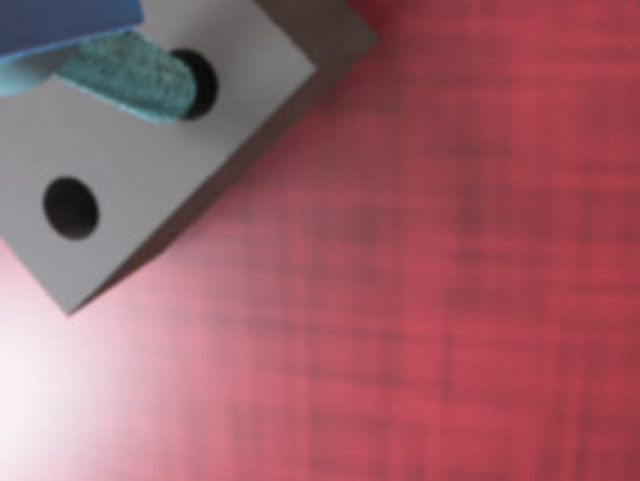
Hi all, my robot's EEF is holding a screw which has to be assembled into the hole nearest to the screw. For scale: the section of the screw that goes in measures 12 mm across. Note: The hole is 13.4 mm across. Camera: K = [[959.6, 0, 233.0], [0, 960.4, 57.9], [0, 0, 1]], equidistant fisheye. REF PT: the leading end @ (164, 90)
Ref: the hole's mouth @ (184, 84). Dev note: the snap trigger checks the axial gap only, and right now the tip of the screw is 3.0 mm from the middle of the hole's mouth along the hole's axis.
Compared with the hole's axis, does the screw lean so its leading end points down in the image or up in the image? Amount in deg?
down, 16°
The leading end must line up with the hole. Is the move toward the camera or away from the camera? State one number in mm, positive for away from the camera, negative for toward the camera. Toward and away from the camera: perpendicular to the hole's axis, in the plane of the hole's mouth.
-2.6
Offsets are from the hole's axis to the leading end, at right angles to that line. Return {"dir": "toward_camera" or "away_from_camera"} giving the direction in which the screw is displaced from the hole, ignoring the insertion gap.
{"dir": "away_from_camera"}
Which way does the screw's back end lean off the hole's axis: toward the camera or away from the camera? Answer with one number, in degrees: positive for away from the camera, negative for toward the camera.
-15
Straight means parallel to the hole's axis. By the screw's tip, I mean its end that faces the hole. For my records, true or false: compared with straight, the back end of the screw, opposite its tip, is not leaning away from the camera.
True
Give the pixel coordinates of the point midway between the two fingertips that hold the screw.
(38, 18)
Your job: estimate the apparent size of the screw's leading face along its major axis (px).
65 px
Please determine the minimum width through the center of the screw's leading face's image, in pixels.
60 px
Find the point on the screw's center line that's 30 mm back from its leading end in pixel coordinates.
(100, 54)
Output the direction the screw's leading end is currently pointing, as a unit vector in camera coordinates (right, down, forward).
[0.25, 0.21, 0.94]
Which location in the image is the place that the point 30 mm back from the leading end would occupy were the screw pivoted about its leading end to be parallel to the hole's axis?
(74, 124)
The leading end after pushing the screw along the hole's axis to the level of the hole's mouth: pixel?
(172, 87)
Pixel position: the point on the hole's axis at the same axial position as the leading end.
(177, 87)
